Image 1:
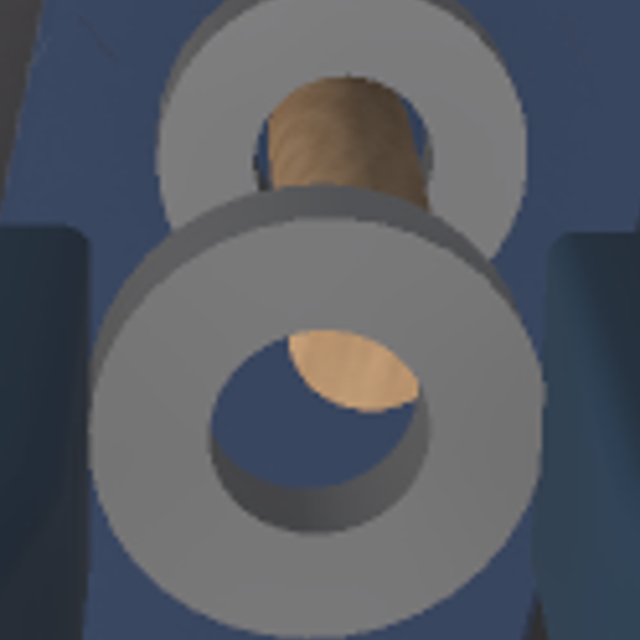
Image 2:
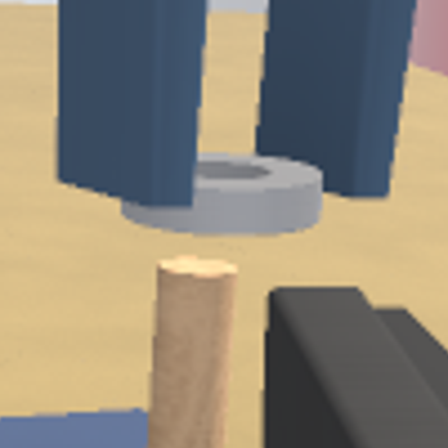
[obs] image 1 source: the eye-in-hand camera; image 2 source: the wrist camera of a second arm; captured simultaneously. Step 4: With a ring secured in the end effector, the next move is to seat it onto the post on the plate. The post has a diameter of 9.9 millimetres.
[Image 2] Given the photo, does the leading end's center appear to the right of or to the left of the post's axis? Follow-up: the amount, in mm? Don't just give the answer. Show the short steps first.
Leading end at x=220, y=215, post at x=197, y=266
Gap along the axis ≈ 6.0 mm
Pushed straight on, it lands at x=216, y=262
Its miss has a component of 18.9 px right
Scale that way ≈ 8.04 px/mm
Offset = 18.9 / 8.04 = 2.4 mm
Final answer: right, 2.4 mm
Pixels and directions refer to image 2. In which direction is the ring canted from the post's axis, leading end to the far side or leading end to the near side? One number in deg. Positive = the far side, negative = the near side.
1
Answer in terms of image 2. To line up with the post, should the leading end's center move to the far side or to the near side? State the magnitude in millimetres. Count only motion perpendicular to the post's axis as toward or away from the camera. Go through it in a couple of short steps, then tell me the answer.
Image 2: leading end at x=220, y=215, post at x=197, y=266
Image 1: leading end at x=311, y=390, post at x=373, y=332
Let g be the gap along the axis, d the offset away from image 2's camera, and s the offset to the right in image 2
s ≈ 2.4 mm
In image 2 it looks 6.5 mm out along the axis: 0.98 g + 0.2 d = 6.5
In image 1 it looks -4.0 mm across the axis (right is positive): -0.76 d - 0.64 s = -4.0
Solving: g = 6.0 mm, d = 3.2 mm
Final answer: near side, 3.2 mm
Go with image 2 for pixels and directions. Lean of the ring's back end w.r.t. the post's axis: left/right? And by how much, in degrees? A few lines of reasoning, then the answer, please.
Leading end at x=220, y=215
10 mm back along its center line: x=223, y=135
If it were straight, that would be at x=225, y=135
The difference has a component of 2.1 px left
At about 8.13 px/mm, that's 2.1 / 8.13 = 0.3 mm
Its back end leans asin(0.3 / 10) = 2° that way, so its leading end points right
Final answer: left, 2°
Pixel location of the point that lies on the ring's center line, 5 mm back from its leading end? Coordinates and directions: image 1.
x=319, y=428
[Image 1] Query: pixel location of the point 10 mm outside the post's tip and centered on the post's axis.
x=385, y=403
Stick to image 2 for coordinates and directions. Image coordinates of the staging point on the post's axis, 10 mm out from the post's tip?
x=203, y=186
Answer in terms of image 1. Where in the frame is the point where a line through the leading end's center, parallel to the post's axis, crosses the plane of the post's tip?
x=306, y=348
